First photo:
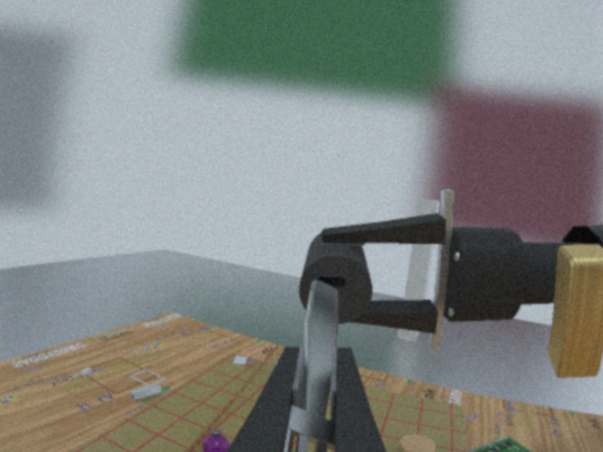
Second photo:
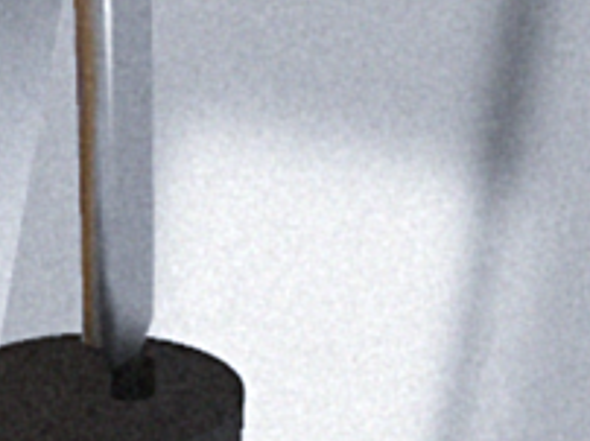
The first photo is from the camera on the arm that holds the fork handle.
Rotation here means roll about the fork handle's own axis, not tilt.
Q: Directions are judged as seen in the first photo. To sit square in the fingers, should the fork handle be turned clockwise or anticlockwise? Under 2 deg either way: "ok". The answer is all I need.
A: anticlockwise
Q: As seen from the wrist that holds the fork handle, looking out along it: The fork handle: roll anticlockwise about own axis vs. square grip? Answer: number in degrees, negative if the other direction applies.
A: -26
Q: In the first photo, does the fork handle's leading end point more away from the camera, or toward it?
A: away
